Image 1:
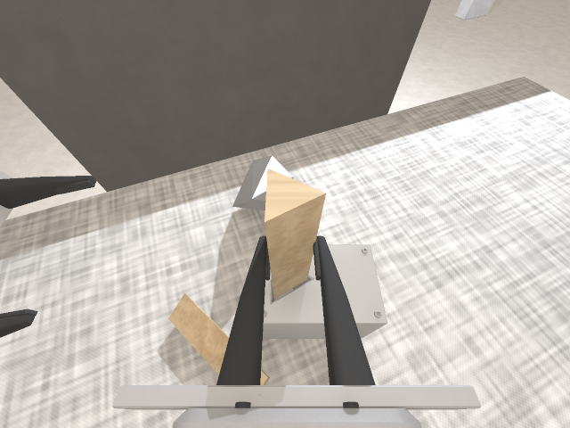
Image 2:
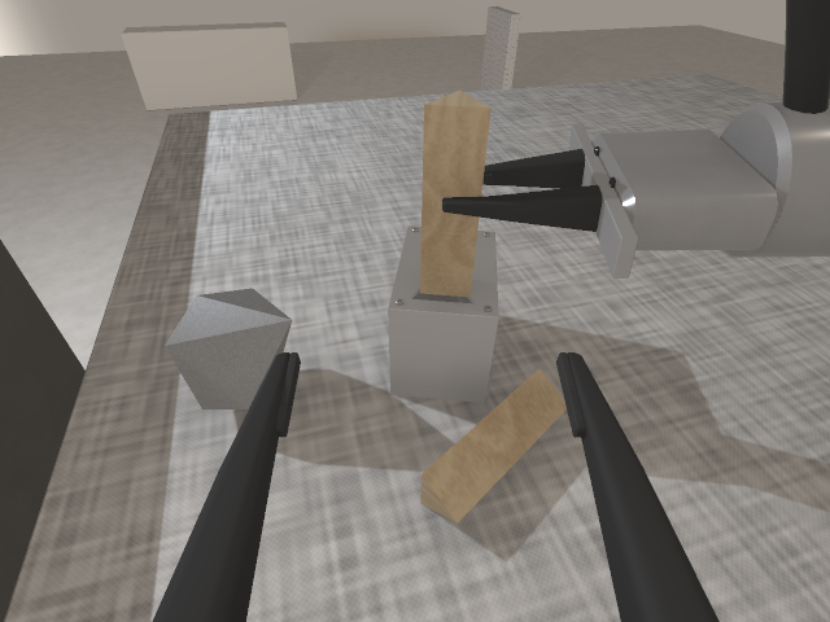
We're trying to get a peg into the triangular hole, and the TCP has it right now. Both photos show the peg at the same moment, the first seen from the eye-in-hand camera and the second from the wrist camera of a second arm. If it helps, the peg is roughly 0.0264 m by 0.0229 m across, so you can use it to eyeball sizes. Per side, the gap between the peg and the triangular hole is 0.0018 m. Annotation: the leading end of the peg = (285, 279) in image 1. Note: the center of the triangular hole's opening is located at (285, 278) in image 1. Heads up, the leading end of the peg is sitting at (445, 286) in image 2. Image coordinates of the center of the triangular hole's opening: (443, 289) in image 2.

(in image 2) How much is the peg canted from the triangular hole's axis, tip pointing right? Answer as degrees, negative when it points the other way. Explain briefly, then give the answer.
Tip at (445, 286)
50 mm back along its center line: (451, 201)
If it were straight, that would be at (451, 201)
The difference has a component of 0.1 px left
At about 2.14 px/mm, that's 0.1 / 2.14 = 0.0 mm
Its tail end leans asin(0.0 / 50) = 0° that way
Answer: 0

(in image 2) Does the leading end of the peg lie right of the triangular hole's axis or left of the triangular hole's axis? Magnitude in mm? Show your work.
Tip at (445, 286), triangular hole at (443, 289)
Gap along the axis ≈ 2.0 mm
Pushed straight in, it lands at (445, 289)
Its miss has a component of 2.6 px right
Scale that way ≈ 1.85 px/mm
Offset = 2.6 / 1.85 = 1.4 mm
Answer: Right, 1.4 mm

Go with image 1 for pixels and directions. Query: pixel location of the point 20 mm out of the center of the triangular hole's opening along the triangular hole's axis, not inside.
(285, 267)

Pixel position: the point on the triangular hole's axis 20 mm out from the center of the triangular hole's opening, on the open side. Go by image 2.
(445, 258)

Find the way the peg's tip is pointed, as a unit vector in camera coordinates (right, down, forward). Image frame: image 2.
[-0.01, 0.77, 0.64]

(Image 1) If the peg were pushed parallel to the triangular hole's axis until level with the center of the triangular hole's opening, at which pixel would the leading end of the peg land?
(285, 280)
